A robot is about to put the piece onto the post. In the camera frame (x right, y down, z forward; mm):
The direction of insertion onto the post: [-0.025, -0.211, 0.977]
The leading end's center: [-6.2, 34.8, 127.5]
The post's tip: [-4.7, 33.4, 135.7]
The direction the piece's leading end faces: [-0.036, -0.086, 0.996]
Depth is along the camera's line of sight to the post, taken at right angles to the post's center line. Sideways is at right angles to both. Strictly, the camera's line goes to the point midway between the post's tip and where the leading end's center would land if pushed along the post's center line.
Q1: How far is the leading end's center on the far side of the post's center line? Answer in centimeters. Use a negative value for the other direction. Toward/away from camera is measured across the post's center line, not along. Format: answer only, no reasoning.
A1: -0.03
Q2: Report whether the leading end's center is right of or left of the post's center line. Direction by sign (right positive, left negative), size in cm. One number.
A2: -0.17
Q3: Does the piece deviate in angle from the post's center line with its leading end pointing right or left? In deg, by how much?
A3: 0°
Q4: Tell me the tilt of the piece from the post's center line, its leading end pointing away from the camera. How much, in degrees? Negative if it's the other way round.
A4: 7
